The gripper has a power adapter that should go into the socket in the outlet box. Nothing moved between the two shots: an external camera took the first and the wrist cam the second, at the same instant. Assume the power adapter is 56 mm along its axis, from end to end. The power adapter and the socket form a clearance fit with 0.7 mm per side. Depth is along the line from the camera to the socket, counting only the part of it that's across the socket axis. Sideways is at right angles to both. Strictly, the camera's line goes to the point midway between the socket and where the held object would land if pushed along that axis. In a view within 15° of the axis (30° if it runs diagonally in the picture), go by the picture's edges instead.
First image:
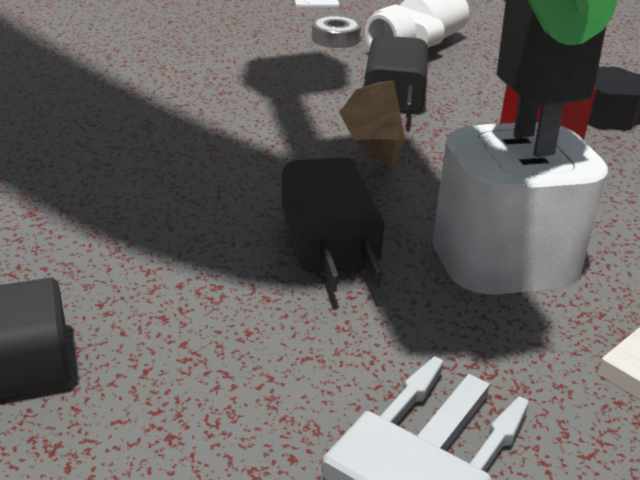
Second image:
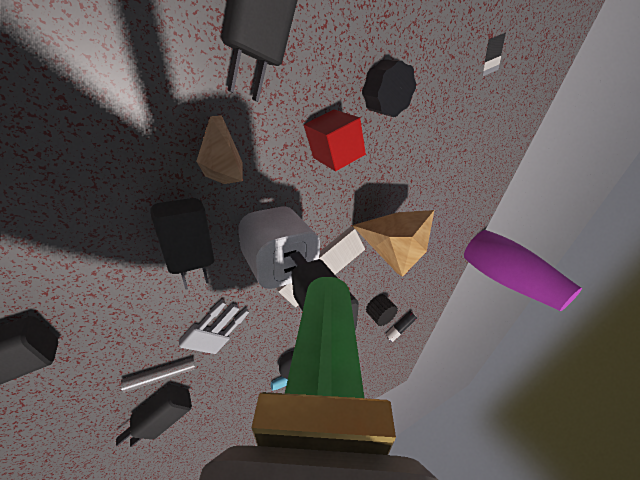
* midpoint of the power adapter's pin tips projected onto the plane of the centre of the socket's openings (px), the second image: (294, 260)
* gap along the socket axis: 1.2 mm
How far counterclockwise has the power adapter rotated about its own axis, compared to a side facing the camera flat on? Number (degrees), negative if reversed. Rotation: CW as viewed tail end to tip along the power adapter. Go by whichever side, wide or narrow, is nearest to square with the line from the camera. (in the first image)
32
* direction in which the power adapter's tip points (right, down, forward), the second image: [-0.47, -0.49, 0.73]
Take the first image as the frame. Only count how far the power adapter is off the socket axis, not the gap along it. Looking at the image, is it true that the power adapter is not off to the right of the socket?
No
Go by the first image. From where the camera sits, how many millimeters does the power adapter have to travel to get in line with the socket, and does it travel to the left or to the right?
2.1 mm, to the left
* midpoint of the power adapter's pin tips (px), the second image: (294, 261)
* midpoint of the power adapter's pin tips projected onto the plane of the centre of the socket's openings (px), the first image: (532, 149)
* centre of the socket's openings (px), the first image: (525, 150)
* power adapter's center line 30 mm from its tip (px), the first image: (548, 48)
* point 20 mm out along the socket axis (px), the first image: (537, 88)
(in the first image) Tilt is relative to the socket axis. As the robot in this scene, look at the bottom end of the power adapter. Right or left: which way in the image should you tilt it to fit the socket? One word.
left
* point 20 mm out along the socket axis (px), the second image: (304, 281)
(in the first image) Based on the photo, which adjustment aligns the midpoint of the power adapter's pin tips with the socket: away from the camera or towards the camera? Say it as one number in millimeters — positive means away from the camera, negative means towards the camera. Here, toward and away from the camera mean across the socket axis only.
-1.7
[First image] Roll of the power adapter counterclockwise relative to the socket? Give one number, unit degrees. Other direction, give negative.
4
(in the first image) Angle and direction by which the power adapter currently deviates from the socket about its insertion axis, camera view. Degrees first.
4° counterclockwise
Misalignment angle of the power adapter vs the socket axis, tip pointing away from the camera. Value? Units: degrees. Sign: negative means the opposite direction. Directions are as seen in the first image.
-1
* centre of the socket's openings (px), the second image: (290, 261)
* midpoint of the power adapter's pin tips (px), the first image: (533, 145)
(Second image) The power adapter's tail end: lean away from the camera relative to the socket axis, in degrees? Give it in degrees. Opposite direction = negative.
-2
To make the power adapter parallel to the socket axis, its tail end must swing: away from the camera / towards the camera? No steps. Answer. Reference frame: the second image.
away
